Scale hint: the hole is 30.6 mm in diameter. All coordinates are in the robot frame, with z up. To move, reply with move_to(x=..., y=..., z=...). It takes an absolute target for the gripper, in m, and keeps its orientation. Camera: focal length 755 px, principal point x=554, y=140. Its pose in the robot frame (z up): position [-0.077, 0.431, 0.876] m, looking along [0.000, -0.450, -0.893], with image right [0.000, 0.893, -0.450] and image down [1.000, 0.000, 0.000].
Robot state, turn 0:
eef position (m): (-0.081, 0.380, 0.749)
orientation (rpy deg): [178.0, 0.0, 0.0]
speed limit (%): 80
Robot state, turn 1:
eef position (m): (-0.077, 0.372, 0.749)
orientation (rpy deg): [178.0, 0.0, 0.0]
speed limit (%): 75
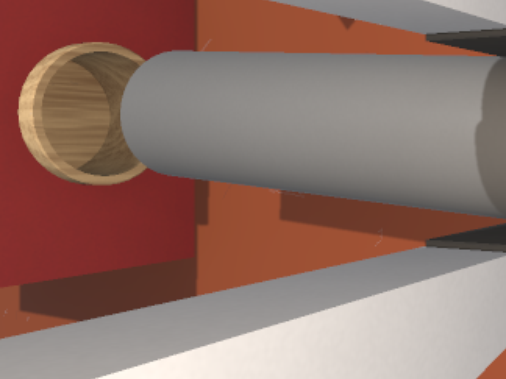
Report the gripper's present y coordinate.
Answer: 0.372 m
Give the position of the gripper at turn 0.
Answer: (-0.081, 0.380, 0.749)
